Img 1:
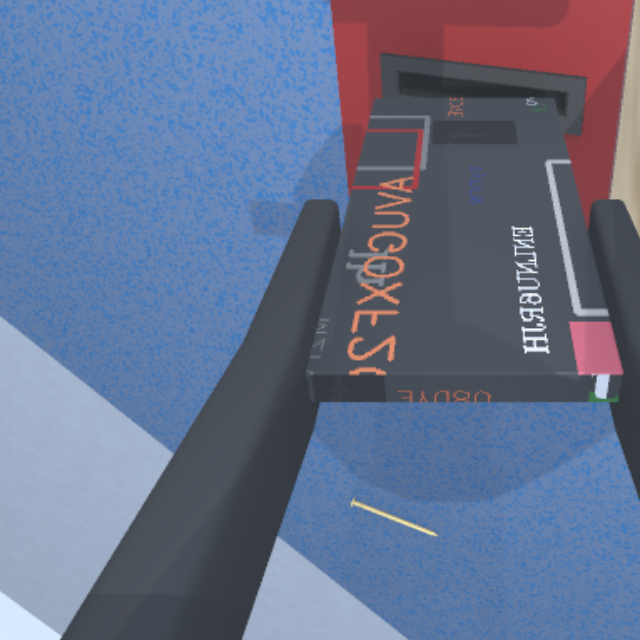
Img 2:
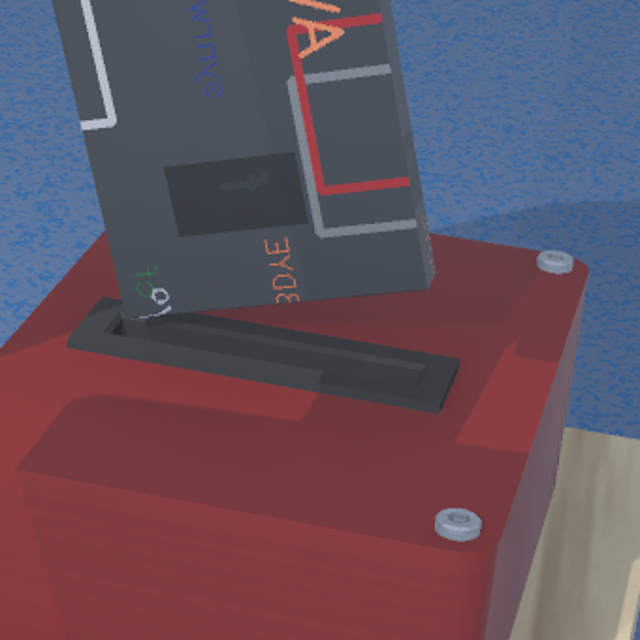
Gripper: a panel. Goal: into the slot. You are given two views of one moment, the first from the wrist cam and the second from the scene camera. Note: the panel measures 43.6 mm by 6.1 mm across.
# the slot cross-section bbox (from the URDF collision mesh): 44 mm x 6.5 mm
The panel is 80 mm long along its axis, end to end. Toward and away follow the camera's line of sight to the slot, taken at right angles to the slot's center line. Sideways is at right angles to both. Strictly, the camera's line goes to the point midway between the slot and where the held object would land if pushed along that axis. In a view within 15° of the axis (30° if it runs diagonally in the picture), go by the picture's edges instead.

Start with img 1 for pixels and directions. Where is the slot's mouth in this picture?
(478, 94)

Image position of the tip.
(464, 108)

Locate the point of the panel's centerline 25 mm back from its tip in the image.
(464, 165)

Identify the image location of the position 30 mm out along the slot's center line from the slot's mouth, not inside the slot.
(443, 155)

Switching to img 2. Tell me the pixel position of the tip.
(279, 297)

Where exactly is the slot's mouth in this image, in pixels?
(265, 348)

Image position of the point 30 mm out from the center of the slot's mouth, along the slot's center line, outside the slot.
(281, 145)

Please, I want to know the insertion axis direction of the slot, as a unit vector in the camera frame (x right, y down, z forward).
[-0.08, 0.86, 0.50]

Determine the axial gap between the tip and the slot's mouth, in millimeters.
8.2

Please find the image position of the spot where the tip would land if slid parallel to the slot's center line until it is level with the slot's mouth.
(274, 350)

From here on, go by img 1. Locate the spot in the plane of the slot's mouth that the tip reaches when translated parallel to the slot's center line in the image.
(473, 93)

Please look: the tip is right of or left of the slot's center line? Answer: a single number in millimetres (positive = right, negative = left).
-1.3

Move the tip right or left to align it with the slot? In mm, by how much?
1.3 mm right

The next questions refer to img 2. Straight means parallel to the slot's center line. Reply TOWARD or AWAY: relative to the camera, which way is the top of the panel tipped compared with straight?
AWAY

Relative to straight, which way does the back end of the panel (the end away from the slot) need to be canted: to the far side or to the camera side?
Camera side
